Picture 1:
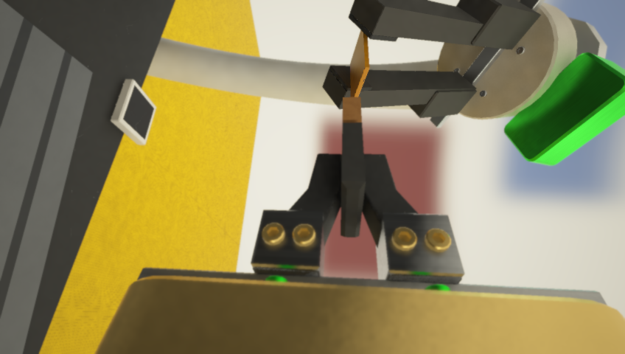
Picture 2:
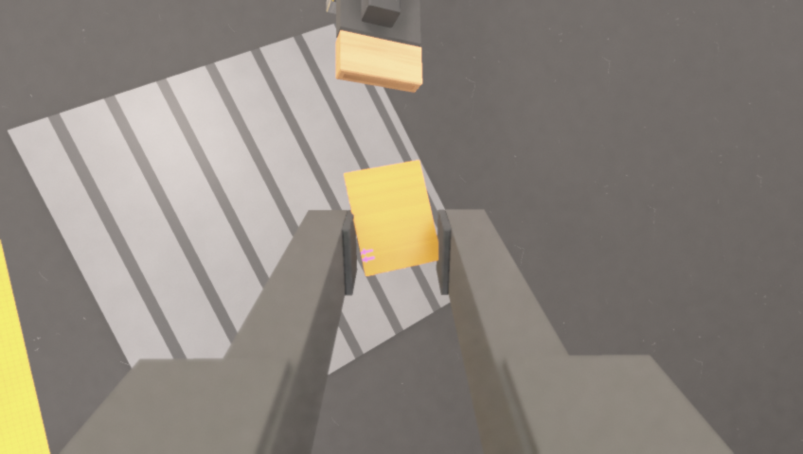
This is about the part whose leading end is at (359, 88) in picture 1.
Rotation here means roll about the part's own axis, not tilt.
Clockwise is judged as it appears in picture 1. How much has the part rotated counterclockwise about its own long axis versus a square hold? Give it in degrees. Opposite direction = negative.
+8
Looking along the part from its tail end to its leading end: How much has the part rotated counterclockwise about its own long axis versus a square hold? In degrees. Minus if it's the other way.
-8
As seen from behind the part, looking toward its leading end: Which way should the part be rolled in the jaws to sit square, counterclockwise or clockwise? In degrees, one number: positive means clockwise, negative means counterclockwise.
-8
